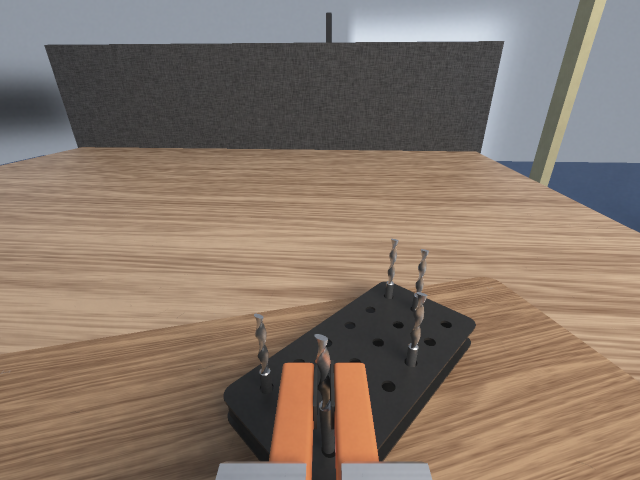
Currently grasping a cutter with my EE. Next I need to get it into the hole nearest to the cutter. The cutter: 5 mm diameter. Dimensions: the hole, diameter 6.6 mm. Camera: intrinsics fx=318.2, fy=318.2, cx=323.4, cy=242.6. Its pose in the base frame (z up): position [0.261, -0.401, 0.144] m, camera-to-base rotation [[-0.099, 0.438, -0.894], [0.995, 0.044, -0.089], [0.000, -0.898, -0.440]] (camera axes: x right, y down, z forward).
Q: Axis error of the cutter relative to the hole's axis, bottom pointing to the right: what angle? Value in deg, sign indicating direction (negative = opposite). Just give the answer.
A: 3

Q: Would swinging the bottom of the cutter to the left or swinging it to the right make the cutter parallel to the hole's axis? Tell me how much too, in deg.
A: 3° left

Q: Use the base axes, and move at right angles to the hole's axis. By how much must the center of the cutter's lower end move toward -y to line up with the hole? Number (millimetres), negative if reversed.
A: -0.4

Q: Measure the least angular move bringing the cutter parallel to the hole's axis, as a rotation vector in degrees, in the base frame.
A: [-3, 0, 0]

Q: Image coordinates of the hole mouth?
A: (329, 449)

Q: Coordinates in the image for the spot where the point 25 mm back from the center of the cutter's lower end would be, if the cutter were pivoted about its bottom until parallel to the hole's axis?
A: (329, 405)

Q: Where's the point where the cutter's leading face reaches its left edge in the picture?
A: (323, 448)

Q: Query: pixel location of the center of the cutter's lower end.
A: (328, 448)

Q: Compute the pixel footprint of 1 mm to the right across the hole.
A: 2.5

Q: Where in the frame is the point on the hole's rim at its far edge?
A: (329, 440)

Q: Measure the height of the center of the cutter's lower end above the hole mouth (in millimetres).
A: 0.2

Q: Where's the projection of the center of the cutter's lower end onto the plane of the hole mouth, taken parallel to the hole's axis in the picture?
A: (328, 448)

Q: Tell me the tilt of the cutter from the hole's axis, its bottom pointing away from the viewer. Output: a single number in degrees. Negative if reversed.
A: 0

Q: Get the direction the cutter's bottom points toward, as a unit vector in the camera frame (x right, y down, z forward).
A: [0.05, 0.90, 0.44]

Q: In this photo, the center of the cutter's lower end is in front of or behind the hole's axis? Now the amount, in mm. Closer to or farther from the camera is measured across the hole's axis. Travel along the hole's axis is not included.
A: 0.2 mm behind

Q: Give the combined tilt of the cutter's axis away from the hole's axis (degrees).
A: 3
